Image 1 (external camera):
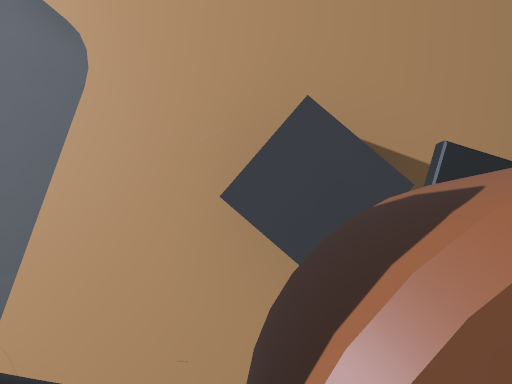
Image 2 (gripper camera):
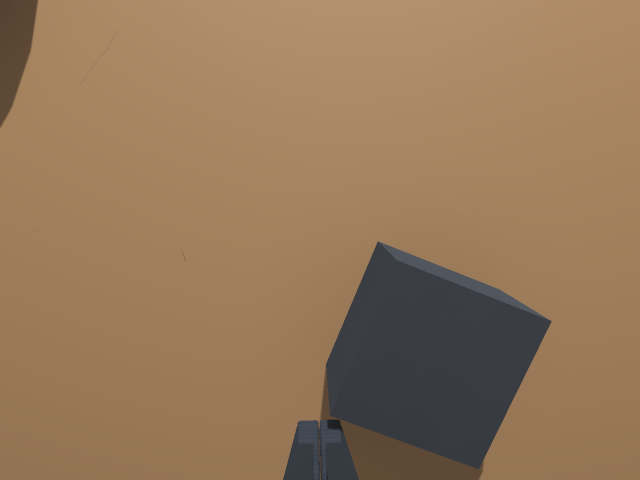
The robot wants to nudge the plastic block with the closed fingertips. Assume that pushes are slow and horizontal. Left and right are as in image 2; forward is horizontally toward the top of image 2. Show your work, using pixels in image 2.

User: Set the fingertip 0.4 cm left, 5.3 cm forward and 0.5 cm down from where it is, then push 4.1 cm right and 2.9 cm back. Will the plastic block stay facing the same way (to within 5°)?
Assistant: Center of mass: (423, 345)
Path: (306, 268) to (433, 356)
The line of the push goes through the center of mass.
That leaves almost no lever to turn it.
Answer: Yes
